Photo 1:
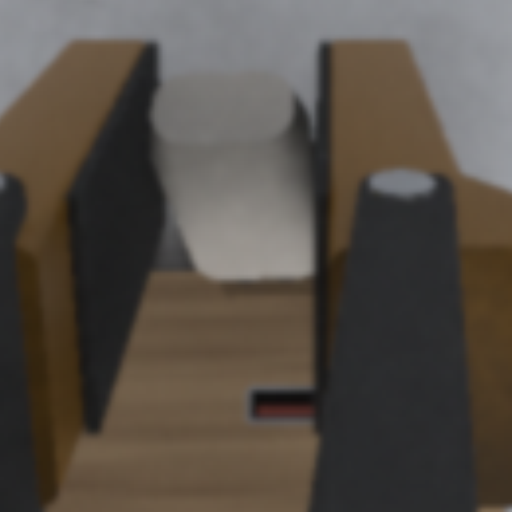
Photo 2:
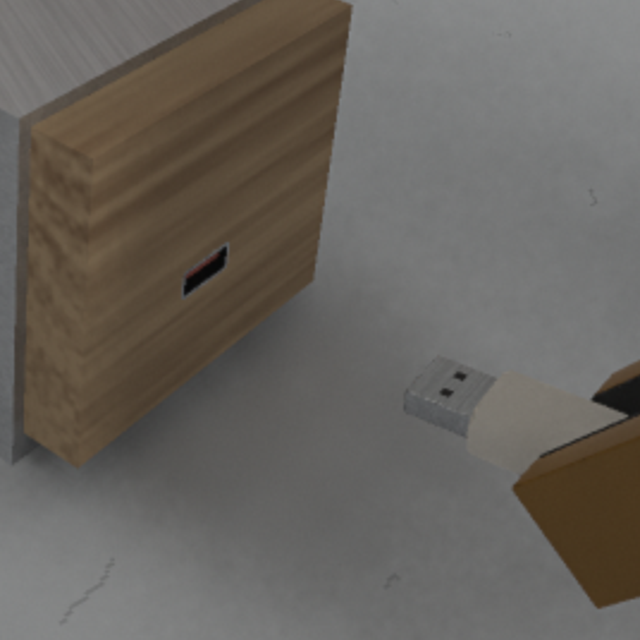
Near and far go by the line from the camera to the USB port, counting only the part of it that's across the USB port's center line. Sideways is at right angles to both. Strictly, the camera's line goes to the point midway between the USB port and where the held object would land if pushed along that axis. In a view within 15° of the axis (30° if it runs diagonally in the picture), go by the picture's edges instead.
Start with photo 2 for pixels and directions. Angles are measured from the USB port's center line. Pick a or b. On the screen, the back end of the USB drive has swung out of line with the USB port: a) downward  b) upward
b

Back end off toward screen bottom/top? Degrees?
Toward screen top, 6.0°
